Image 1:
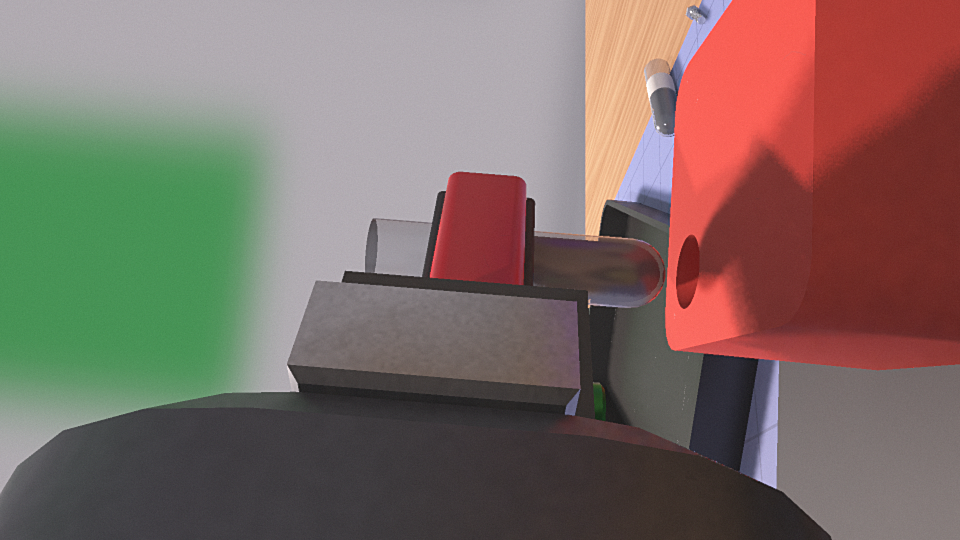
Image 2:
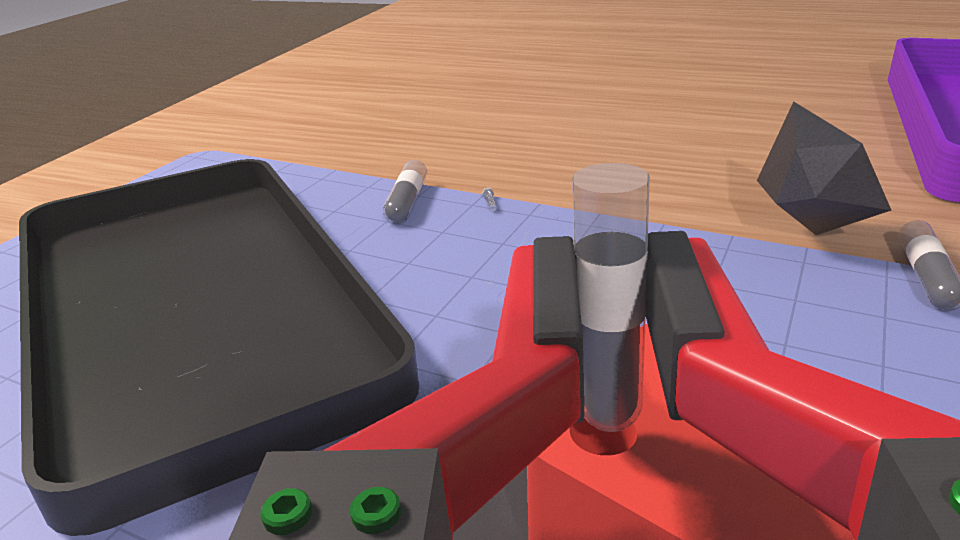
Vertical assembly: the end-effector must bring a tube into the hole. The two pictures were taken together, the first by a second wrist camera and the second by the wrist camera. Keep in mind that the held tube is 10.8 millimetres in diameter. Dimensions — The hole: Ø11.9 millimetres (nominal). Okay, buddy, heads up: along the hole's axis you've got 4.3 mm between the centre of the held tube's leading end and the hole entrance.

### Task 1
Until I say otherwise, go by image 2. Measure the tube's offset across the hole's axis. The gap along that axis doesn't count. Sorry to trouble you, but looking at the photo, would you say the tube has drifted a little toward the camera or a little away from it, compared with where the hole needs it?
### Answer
toward
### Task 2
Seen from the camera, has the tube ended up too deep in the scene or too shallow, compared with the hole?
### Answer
Too shallow
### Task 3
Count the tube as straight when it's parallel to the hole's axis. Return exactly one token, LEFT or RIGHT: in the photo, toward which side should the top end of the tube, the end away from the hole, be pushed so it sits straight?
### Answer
RIGHT
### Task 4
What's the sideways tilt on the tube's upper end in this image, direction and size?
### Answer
Left, 2°
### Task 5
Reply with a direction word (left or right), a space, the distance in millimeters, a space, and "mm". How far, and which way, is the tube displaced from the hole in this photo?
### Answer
right 1.2 mm
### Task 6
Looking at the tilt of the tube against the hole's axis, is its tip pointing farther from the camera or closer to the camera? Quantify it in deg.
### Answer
Closer, 1 deg
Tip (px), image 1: x=663, y=276
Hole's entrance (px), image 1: x=687, y=271
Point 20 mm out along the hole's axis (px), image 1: x=561, y=259
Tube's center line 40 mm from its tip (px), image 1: x=406, y=255
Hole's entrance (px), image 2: x=603, y=431
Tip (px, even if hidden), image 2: x=610, y=423
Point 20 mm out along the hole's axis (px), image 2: x=607, y=340
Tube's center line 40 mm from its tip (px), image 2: x=610, y=212
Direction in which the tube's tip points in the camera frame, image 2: [0.08, 0.87, 0.49]
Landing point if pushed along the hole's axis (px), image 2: x=609, y=441
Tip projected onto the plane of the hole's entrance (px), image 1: x=691, y=278
